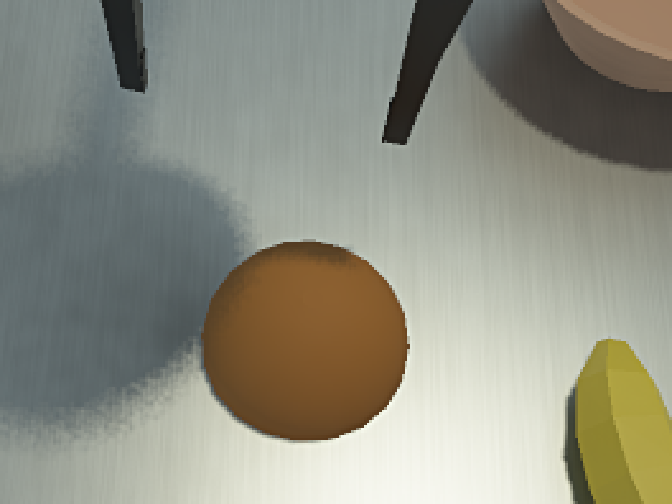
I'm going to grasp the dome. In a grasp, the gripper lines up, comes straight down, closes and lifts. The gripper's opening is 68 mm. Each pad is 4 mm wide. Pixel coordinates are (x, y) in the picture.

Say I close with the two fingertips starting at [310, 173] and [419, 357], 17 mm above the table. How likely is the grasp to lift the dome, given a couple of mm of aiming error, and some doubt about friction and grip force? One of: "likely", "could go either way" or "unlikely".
unlikely
